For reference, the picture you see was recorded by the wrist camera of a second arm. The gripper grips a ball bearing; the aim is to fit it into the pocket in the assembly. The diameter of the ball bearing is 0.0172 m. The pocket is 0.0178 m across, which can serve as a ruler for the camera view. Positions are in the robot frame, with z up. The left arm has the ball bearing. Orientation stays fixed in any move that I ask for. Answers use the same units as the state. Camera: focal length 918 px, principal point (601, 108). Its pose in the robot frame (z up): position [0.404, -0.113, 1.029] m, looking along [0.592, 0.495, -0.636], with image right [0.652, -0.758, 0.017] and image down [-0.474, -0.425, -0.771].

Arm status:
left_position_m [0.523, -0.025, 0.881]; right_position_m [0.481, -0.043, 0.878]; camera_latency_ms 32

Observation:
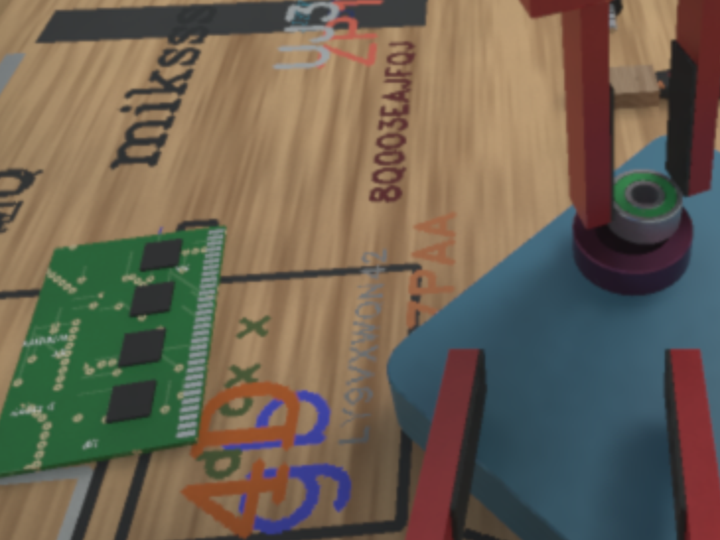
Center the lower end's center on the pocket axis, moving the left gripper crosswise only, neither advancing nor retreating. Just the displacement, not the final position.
[-0.003, 0.000, 0.000]
